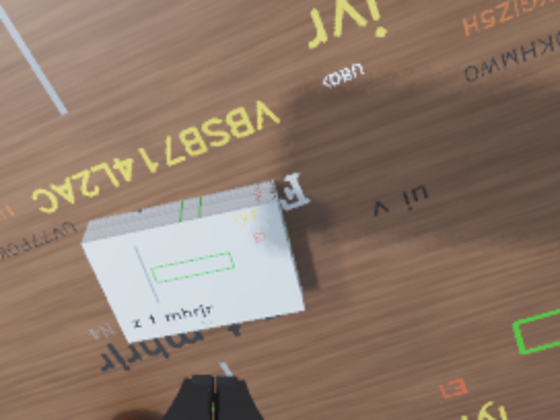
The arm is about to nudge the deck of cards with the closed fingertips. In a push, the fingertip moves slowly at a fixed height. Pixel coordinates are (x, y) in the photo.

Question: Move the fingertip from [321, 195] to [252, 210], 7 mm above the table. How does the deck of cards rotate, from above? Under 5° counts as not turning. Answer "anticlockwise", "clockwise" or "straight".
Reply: anticlockwise
